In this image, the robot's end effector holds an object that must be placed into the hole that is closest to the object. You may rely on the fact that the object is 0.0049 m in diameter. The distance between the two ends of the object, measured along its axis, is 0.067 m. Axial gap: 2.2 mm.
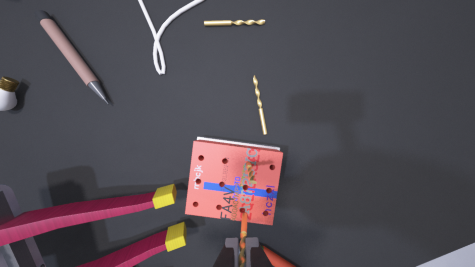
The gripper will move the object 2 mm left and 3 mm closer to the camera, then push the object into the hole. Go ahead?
Not yet. Swing the object's back end 3 deg right and 3 deg farther from the camera, pivoting on its leading end. Then make that move, and guide it straight in.

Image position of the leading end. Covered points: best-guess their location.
(244, 215)

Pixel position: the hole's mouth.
(242, 210)

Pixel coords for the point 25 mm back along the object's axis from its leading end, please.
(243, 230)

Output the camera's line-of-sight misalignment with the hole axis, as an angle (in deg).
27

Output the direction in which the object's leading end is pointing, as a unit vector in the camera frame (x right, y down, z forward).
[0.07, -0.01, 1.00]

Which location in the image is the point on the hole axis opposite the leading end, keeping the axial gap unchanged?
(242, 211)

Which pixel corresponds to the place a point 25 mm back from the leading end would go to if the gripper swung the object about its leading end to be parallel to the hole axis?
(245, 232)

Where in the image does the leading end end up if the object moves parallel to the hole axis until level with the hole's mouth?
(244, 213)

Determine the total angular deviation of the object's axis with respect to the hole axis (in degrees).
4
